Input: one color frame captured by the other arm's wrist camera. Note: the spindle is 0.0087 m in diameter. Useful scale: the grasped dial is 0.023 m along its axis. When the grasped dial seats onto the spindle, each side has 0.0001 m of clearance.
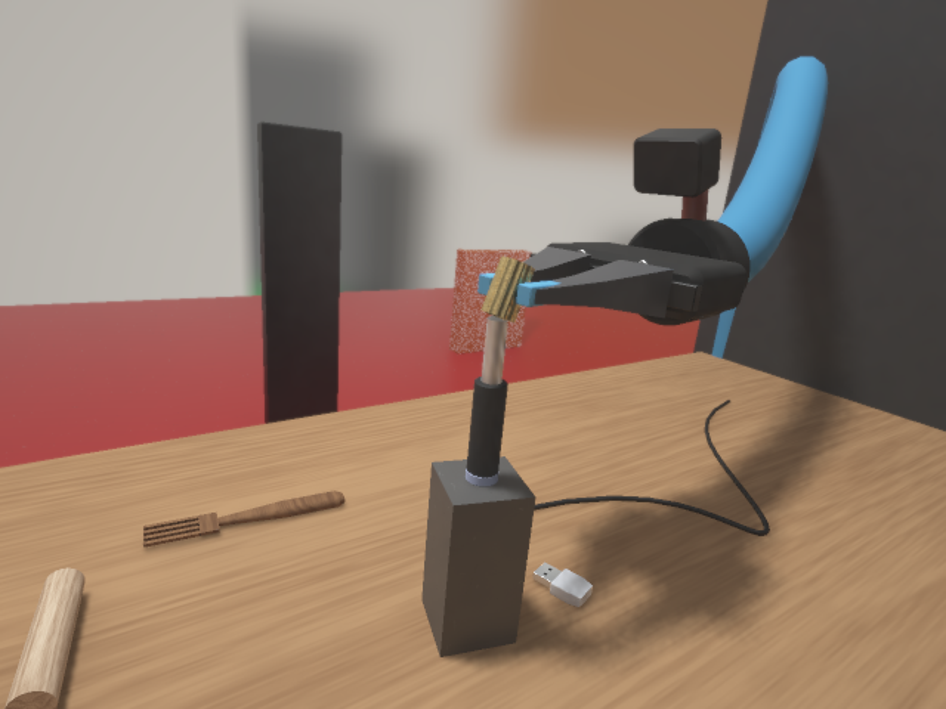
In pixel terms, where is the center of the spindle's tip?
(497, 318)
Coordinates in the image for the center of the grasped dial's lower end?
(497, 316)
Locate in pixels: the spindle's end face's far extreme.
(497, 316)
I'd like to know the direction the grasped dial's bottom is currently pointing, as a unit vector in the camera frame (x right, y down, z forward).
[-0.35, 0.93, 0.03]
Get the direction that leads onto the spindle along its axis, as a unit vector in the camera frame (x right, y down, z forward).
[-0.09, 0.95, 0.30]
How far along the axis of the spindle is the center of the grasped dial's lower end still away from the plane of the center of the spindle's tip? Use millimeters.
2.8 mm
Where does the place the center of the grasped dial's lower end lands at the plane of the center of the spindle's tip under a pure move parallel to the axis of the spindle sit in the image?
(497, 323)
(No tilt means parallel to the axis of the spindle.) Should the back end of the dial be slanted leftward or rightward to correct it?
It should be slanted leftward.
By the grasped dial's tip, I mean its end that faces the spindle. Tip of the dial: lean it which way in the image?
Right
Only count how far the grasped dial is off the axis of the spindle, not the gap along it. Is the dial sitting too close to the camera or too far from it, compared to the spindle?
Too close
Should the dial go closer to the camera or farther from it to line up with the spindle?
Farther
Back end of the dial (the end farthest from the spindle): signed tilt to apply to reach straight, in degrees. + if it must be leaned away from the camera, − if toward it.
-16°
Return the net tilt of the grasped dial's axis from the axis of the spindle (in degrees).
22 deg
